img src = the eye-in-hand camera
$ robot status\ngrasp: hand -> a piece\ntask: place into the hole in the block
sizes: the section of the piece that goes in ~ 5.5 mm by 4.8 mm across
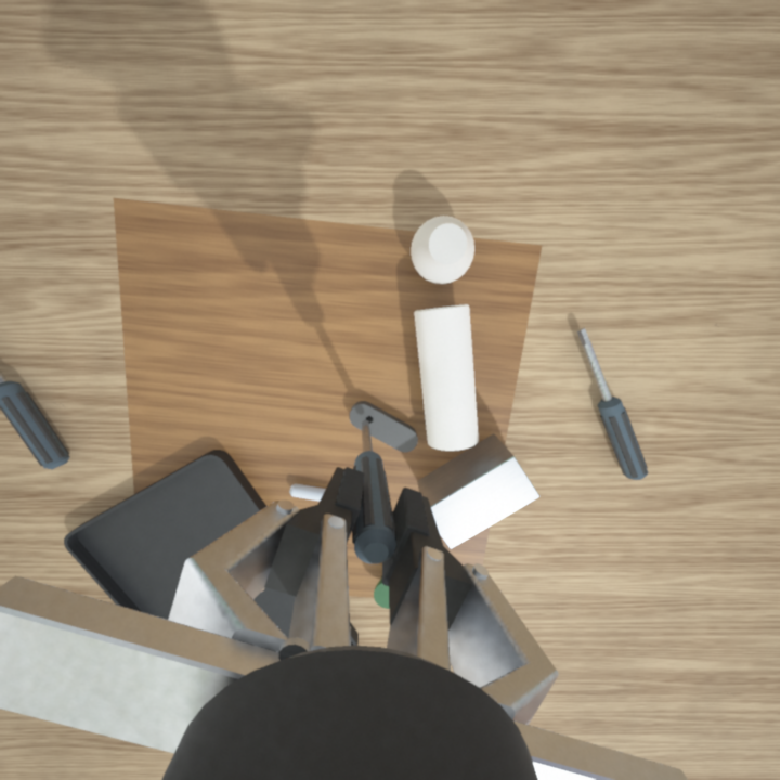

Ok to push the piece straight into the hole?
Not yet. Swing the piece's tail end 6° to the left and 2° toward the viewer, pivoting on its leading end. Roll it 9° clockwise, as seen from its tail end. Move the piece 2 mm to the right and 1 mm toward the viewer. Then push it straight in.
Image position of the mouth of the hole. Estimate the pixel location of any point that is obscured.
(369, 419)
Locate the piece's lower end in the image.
(365, 423)
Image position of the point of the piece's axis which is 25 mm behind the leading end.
(366, 439)
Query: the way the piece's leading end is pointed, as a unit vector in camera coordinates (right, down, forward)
[-0.10, -0.27, 0.96]
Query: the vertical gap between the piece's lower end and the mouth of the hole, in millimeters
7
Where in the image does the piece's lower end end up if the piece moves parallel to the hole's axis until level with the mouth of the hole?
(366, 420)
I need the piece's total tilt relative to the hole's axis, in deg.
6
